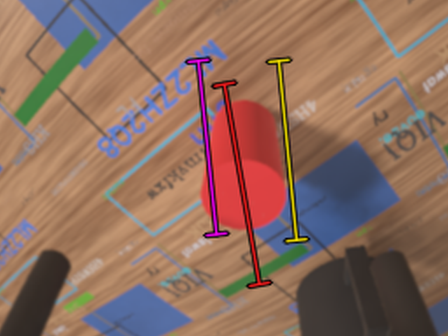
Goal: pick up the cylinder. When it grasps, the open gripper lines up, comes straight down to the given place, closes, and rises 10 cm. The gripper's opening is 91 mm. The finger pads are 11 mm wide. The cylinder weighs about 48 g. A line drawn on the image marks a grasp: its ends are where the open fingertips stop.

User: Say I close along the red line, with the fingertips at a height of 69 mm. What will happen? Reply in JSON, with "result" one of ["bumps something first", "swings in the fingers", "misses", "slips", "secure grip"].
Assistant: {"result": "misses"}
